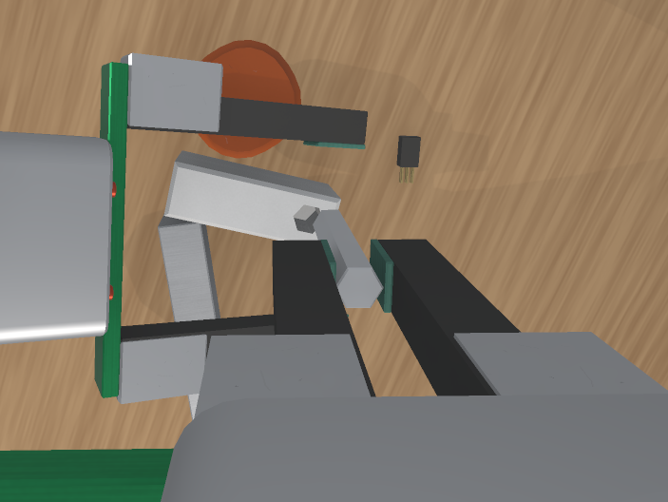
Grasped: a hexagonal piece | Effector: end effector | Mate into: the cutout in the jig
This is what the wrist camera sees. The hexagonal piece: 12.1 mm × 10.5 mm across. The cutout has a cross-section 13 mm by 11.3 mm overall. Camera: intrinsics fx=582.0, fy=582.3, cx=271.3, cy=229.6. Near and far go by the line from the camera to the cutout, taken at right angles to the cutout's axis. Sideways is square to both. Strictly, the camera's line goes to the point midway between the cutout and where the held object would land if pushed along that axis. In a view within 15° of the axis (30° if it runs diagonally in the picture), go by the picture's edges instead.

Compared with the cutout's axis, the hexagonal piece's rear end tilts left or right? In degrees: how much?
left, 2°
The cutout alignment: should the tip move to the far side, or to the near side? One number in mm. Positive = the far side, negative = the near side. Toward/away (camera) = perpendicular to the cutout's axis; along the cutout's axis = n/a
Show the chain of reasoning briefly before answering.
Tip at (329, 224), cutout at (308, 219)
Gap along the axis ≈ 34.7 mm
Pushed straight in, it lands at (316, 203)
Its miss has a component of 9.8 px to the near side
Scale that way ≈ 2.34 px/mm
Offset = 9.8 / 2.34 = 4.2 mm
So: +4.2
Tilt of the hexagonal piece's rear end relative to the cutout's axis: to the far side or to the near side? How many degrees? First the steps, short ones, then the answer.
Tip at (329, 224)
50 mm back along its center line: (349, 267)
If it were straight, that would be at (359, 269)
The difference has a component of 6.0 px to the near side
At about 3.45 px/mm, that's 6.0 / 3.45 = 1.7 mm
Its rear end leans asin(1.7 / 50) = 2° that way, so its tip points to the far side
So: near side, 2°
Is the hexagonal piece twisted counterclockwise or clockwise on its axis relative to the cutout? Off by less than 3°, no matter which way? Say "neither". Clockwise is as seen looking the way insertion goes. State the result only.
counterclockwise
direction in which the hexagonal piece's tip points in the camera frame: [-0.01, -0.25, 0.97]
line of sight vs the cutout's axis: 16°
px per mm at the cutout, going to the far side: 2.3
